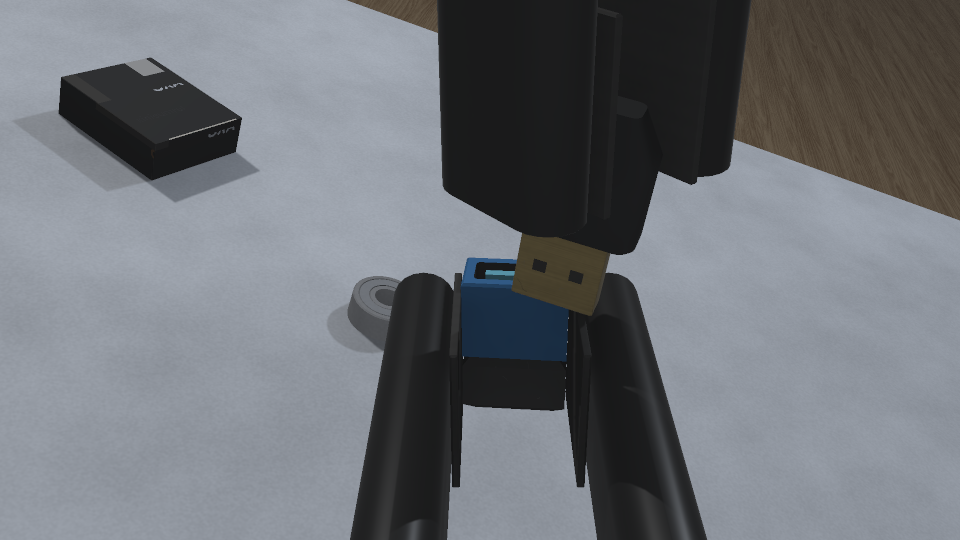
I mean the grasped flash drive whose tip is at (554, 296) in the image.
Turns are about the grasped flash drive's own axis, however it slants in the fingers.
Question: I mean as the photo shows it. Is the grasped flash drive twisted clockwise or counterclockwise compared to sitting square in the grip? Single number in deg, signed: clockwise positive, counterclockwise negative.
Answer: -31
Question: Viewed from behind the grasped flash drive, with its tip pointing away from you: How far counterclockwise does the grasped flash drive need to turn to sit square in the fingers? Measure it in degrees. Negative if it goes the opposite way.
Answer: -31
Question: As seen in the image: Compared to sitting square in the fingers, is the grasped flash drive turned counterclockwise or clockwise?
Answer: Counterclockwise
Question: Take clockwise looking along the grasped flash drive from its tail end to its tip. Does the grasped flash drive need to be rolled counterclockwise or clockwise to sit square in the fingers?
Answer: Clockwise
